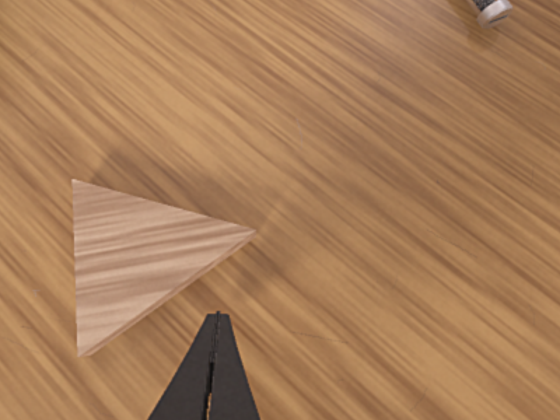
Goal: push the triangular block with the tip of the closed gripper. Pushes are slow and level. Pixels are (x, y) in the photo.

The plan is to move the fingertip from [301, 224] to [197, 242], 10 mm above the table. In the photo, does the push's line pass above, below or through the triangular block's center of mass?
Through it

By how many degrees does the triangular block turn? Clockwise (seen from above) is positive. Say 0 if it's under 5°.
0
